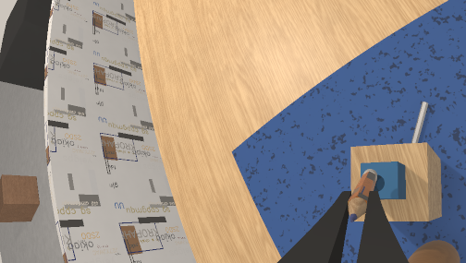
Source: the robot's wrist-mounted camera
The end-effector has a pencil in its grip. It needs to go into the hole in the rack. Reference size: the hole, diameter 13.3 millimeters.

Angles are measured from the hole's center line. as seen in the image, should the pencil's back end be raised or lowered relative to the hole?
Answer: it should be raised.
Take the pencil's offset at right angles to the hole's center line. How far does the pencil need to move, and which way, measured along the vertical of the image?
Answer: 4.4 mm toward the bottom
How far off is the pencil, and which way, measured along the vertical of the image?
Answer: 4.4 mm toward the top
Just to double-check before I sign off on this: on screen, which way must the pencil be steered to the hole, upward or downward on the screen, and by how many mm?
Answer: Downward, 4.4 mm
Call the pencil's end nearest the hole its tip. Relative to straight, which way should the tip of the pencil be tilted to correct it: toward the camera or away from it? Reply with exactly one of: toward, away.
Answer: toward
